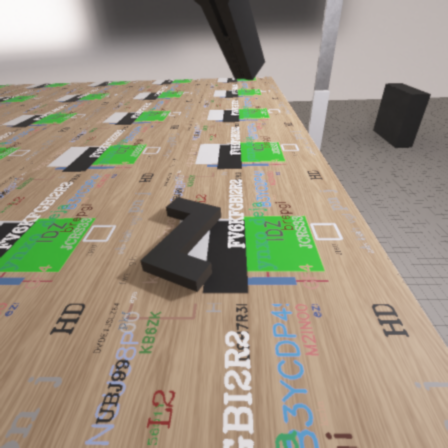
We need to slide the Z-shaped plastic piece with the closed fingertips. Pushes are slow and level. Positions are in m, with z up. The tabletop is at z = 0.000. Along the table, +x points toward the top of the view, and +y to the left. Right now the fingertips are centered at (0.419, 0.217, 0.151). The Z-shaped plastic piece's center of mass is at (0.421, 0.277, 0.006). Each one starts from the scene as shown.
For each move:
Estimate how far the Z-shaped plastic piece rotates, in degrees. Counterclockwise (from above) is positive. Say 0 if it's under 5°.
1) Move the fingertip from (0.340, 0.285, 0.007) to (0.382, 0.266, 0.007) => 9
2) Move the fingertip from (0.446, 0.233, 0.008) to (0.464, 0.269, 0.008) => 27
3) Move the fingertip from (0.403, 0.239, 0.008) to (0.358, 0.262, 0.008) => -20
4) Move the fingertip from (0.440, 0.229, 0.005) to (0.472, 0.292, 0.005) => 44
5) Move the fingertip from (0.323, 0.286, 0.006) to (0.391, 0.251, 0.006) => 20
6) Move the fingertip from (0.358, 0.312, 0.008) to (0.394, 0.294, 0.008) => 0
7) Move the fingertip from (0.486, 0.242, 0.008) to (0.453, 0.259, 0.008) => 0
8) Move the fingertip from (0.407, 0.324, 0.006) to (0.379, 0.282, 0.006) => 27
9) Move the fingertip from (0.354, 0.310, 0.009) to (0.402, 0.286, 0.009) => 0
